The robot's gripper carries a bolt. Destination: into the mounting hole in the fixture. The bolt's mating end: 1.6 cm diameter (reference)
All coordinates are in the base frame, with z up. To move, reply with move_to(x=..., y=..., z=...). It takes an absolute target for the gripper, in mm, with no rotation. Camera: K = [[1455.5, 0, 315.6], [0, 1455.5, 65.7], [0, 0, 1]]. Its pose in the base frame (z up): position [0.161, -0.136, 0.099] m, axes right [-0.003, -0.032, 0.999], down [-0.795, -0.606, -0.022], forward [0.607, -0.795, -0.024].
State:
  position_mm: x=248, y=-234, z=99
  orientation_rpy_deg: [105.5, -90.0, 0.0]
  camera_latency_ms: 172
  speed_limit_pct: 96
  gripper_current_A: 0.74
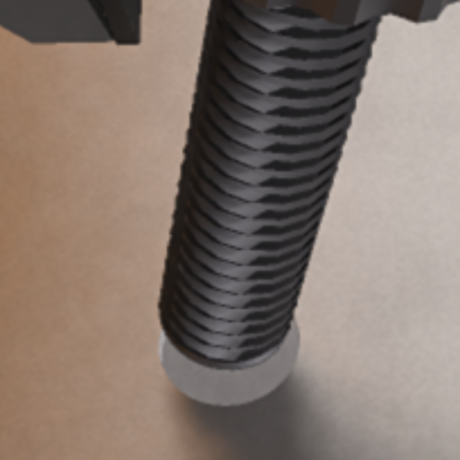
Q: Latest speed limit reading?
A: 96%
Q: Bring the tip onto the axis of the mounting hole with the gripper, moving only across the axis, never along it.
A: move_to(x=249, y=-234, z=99)
